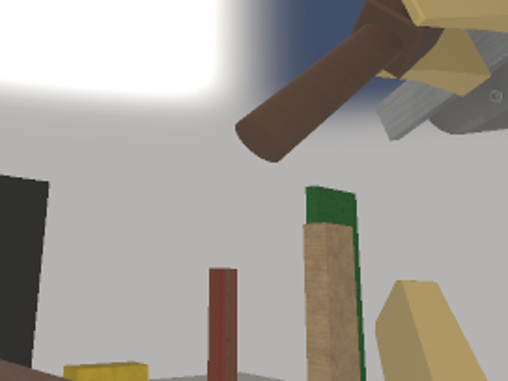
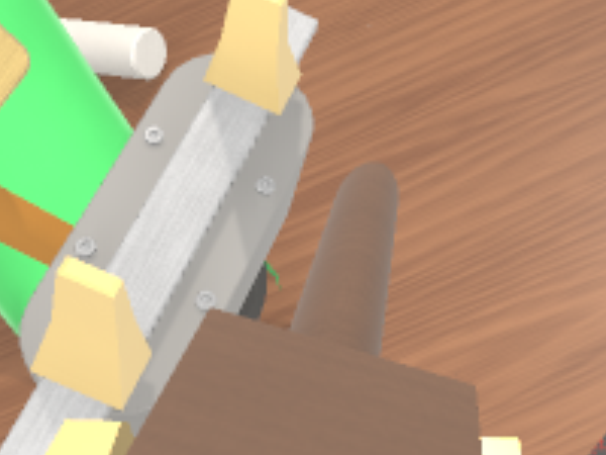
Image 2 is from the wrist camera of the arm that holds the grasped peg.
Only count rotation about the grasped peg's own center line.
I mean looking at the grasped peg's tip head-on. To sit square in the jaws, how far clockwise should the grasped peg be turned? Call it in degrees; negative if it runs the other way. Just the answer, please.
+16.4
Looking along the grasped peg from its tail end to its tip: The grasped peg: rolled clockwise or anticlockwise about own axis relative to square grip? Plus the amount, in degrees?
Clockwise, 16.4°
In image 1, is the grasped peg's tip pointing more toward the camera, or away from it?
Toward
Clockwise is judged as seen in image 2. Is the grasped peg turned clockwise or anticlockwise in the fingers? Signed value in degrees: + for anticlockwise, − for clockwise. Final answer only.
-16.4
